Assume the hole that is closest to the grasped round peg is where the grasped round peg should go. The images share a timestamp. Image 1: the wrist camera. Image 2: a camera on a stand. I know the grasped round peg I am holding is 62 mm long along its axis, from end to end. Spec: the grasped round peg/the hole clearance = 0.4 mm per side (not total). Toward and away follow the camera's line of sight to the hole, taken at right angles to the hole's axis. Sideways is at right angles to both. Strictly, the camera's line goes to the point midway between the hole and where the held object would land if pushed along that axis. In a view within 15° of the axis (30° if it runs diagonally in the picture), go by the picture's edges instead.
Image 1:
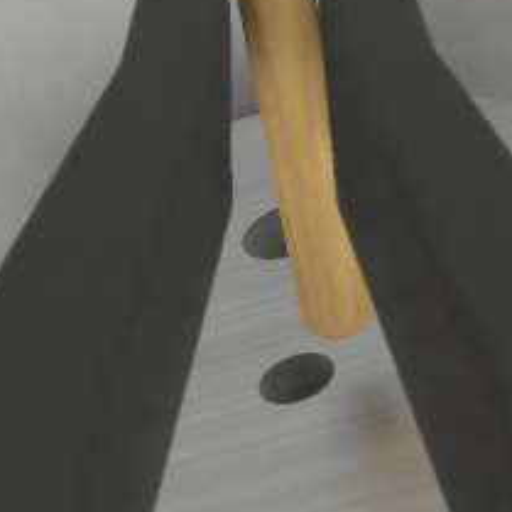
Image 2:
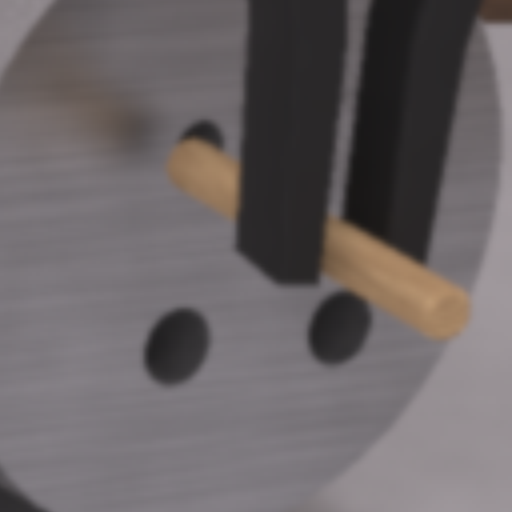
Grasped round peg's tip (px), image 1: [339, 323]
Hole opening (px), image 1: [296, 378]
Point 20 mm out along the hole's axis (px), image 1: [228, 201]
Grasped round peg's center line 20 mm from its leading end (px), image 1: [302, 136]
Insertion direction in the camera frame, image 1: [0.33, 0.87, 0.38]
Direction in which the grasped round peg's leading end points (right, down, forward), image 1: [0.19, 0.89, 0.41]
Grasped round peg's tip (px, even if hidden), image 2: [186, 162]
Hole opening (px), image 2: [200, 148]
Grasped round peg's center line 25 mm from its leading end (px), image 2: [287, 221]
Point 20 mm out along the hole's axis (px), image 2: [298, 195]
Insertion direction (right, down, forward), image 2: [-0.51, -0.24, 0.83]
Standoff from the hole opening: 4.6 mm
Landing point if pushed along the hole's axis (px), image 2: [164, 151]
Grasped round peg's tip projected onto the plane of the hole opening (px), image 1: [353, 362]

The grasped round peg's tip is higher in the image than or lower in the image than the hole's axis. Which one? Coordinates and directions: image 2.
Lower

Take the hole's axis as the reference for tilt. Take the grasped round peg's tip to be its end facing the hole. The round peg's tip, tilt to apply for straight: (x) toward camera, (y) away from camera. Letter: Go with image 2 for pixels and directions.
x

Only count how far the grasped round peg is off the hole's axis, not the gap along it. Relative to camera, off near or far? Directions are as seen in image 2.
Near
